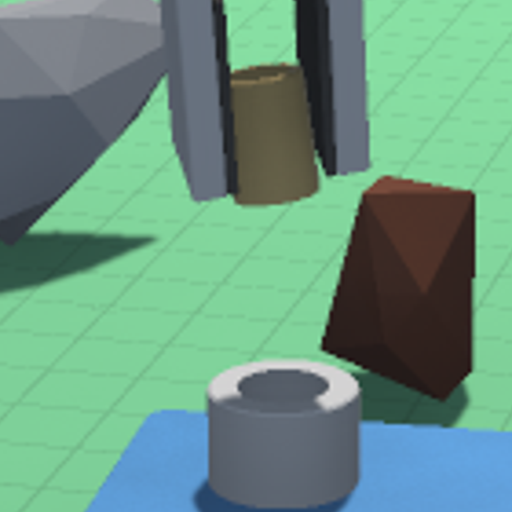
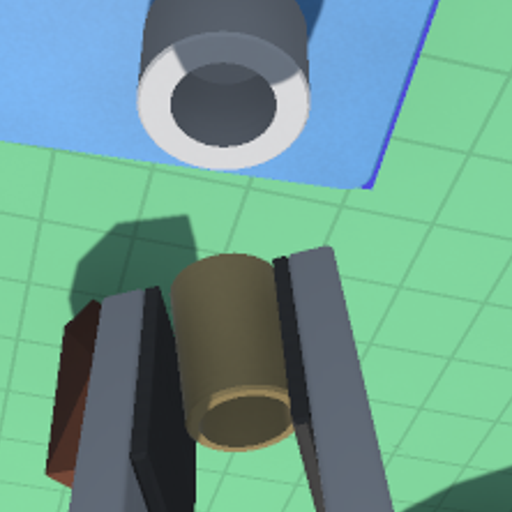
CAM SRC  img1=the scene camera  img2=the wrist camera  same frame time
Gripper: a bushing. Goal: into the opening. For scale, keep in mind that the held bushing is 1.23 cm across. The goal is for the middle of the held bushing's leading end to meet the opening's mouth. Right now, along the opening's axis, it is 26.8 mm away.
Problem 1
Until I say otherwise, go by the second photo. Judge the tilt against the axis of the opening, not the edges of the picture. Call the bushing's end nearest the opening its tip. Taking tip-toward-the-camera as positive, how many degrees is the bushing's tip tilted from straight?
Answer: 4 degrees

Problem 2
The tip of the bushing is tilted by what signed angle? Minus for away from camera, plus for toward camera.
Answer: +4°

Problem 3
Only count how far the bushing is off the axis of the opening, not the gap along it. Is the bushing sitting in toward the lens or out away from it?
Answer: out

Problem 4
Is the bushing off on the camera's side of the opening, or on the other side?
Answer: the other side

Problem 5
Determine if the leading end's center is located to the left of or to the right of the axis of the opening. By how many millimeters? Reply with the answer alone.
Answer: Right, 1 mm

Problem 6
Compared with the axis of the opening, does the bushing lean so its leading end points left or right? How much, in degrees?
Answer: Left, 8°

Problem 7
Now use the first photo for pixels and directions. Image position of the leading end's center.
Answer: (277, 194)

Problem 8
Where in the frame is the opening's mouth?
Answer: (283, 386)

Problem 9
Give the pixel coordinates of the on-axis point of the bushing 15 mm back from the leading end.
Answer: (261, 90)

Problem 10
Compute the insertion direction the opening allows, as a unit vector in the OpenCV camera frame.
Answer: [0.01, 0.97, 0.24]

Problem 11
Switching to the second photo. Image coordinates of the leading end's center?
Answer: (225, 289)

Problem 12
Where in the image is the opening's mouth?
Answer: (223, 106)

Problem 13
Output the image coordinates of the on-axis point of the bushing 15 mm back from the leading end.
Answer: (243, 402)

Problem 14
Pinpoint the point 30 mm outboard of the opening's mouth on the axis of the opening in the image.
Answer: (218, 284)

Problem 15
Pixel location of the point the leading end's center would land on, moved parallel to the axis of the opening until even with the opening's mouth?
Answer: (228, 133)

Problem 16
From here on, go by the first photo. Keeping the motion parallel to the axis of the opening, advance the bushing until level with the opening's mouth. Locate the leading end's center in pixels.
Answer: (279, 375)
